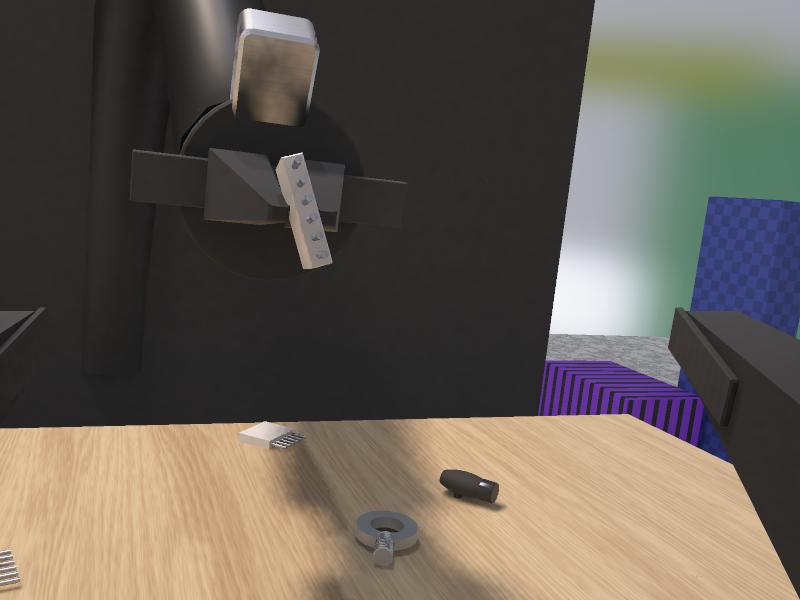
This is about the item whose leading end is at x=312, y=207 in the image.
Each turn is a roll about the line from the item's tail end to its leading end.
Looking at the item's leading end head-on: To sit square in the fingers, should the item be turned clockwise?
yes
